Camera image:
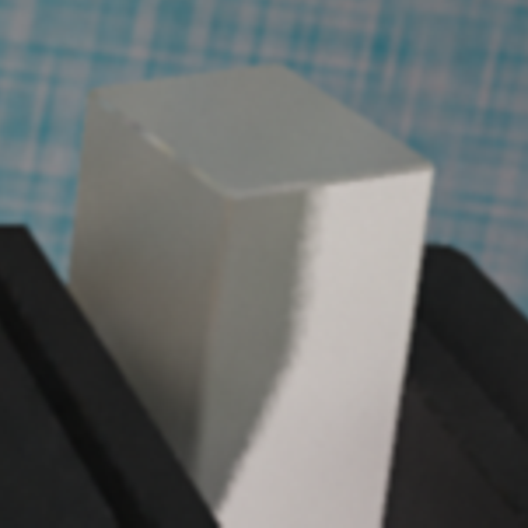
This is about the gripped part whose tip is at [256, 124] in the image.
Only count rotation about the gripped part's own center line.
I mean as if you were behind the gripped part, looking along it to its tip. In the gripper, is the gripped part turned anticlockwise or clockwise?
clockwise
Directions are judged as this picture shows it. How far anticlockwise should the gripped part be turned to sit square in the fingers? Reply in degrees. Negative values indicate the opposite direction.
-15
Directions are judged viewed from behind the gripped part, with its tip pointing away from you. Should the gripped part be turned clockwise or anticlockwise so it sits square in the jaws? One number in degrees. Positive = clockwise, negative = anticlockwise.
-15
